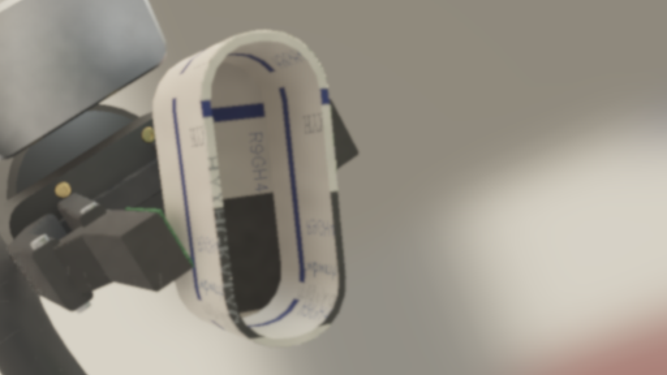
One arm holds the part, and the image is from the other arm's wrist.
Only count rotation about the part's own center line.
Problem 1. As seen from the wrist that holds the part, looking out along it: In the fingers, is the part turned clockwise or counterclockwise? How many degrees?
24.7° counterclockwise
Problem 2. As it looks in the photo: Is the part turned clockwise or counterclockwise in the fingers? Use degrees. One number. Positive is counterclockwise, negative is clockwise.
-24.7
